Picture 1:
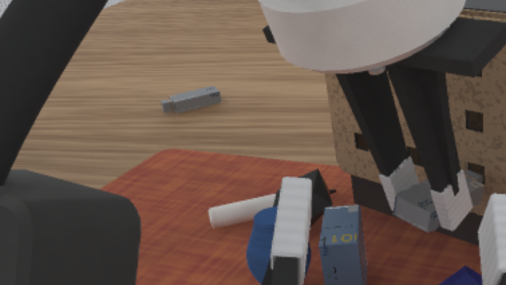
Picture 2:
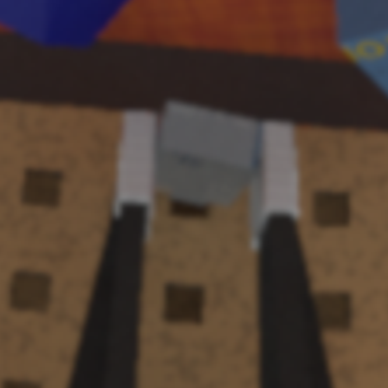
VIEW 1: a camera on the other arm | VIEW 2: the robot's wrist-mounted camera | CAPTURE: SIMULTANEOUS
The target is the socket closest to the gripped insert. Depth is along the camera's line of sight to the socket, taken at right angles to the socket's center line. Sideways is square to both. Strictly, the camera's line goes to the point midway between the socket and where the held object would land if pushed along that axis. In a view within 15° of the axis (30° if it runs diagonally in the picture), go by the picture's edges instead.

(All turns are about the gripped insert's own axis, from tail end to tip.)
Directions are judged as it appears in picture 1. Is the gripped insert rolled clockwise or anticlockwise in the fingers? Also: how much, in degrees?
clockwise, 9 degrees

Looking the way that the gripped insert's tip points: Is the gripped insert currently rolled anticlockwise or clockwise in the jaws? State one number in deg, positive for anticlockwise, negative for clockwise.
-9
